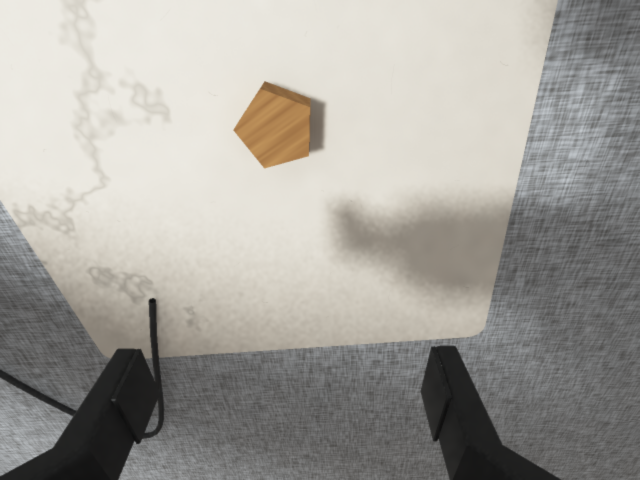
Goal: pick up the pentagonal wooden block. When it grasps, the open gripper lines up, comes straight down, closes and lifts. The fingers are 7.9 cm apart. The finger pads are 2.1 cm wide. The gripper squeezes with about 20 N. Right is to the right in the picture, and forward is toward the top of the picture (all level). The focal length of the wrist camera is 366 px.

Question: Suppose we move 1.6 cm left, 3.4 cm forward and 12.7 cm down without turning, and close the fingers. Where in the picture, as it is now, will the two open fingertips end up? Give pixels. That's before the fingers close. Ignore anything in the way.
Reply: [197, 123] and [347, 121]

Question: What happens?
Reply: It's held firmly, and lifts cleanly.

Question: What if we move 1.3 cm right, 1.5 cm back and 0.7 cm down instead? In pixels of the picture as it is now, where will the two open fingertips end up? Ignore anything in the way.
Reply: [212, 380] and [453, 378]

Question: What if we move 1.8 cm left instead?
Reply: [89, 371] and [363, 369]
